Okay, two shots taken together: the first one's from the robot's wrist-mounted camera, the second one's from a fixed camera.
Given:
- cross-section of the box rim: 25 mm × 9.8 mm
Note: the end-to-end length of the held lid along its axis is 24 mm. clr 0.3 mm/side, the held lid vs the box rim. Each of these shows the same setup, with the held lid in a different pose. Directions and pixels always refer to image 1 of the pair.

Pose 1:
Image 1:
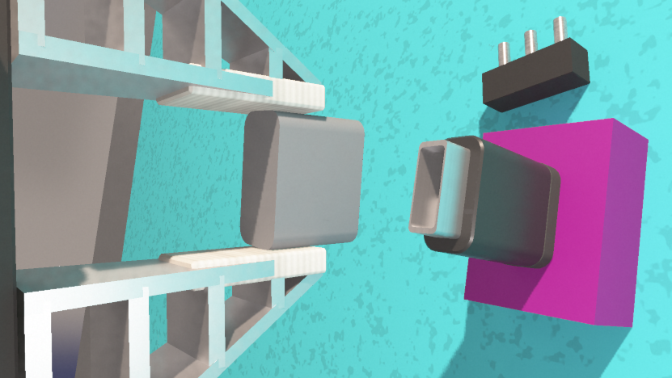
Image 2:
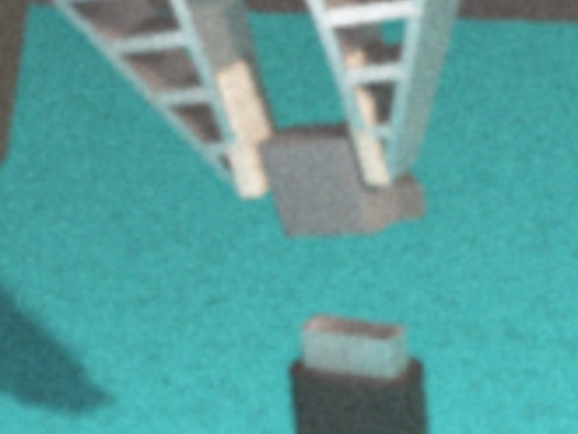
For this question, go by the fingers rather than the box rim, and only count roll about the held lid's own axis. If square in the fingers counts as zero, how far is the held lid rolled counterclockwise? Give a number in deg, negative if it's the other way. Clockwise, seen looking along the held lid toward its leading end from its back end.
-6
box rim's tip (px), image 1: [427, 186]

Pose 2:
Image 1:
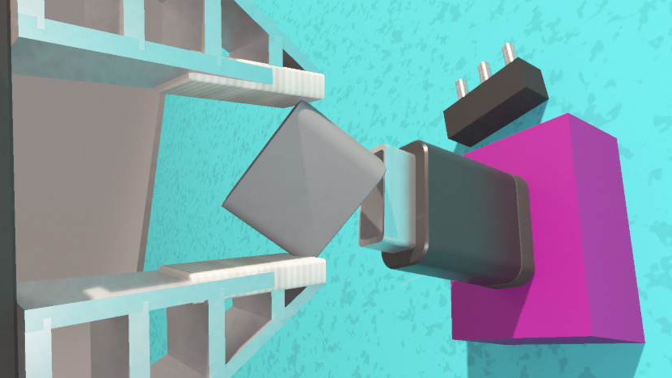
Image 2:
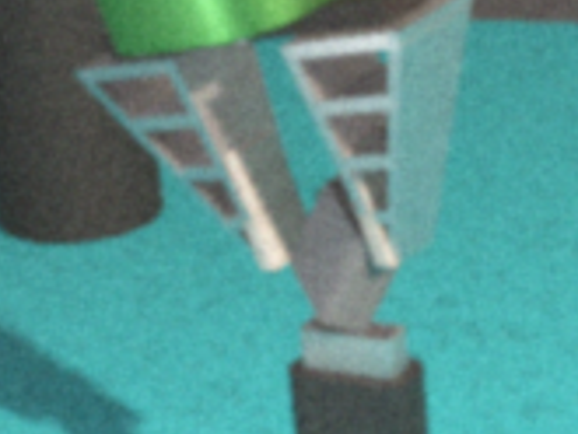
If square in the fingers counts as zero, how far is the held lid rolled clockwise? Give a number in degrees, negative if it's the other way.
+19
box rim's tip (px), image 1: [371, 194]

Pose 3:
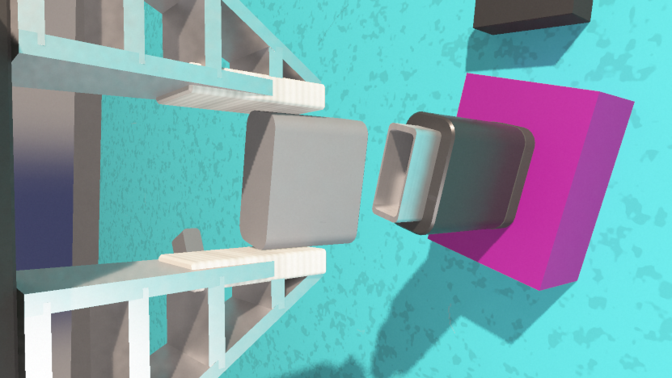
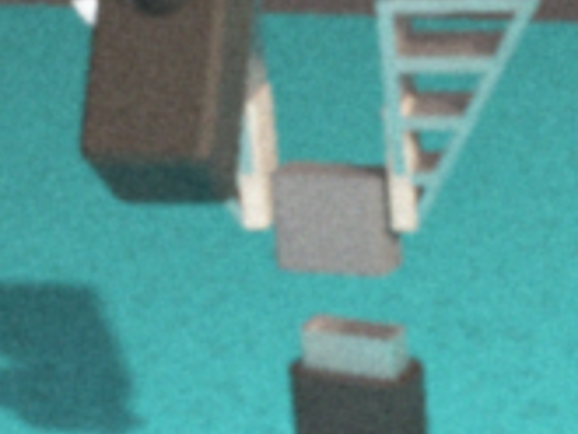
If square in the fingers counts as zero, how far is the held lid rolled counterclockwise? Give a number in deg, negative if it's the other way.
-11
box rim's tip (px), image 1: [393, 172]
